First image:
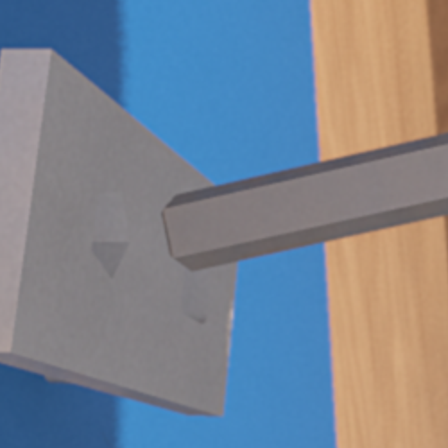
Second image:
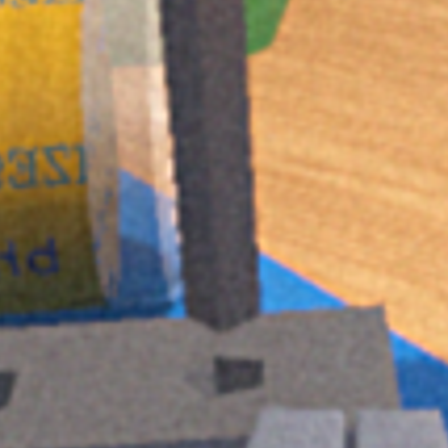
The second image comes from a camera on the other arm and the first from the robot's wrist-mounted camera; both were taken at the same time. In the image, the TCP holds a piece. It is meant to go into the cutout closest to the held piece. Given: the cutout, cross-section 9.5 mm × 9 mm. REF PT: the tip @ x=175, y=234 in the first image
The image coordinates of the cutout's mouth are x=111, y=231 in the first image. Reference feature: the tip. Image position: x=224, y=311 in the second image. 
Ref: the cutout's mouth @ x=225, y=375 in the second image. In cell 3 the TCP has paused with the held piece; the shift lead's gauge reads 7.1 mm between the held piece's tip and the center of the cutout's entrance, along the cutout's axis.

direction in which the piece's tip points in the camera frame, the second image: [0.02, 0.88, 0.48]
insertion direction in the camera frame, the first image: [-0.99, -0.02, 0.17]
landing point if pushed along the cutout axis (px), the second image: x=229, y=374
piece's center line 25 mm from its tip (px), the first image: x=413, y=180
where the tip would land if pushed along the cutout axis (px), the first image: x=109, y=232
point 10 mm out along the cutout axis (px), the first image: x=204, y=233
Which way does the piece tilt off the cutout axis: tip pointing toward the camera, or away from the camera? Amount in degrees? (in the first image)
toward, 2°
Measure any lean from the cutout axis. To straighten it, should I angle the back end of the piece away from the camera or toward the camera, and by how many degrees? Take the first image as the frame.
Toward the camera, 2 degrees
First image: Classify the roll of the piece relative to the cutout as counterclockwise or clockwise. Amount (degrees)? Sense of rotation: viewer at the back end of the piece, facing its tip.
counterclockwise, 14°
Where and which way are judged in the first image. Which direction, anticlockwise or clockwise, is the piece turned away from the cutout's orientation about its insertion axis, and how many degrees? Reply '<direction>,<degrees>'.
anticlockwise,14
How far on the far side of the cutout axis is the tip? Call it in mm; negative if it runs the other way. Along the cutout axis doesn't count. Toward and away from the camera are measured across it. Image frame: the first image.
0
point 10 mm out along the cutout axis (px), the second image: x=218, y=287
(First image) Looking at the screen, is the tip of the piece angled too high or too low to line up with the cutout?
Too low
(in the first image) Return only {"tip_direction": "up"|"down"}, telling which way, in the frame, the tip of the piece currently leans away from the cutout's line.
{"tip_direction": "down"}
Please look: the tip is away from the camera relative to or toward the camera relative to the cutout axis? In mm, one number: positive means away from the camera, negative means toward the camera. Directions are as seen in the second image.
0
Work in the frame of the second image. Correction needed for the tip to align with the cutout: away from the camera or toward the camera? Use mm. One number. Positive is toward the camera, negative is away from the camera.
0
